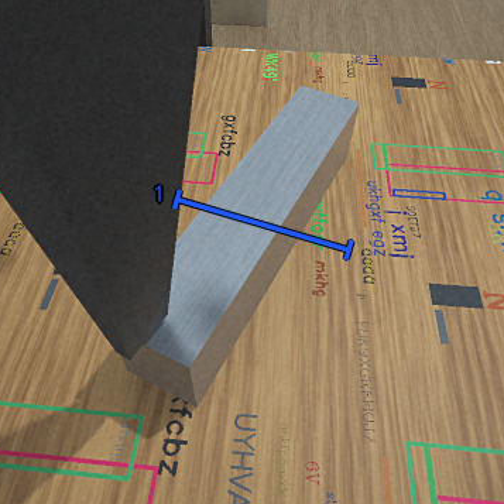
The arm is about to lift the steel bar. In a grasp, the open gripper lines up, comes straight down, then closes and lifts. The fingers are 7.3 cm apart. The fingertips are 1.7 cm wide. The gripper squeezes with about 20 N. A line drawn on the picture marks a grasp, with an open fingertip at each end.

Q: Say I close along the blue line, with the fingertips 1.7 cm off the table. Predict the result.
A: It's held firmly, and lifts cleanly.
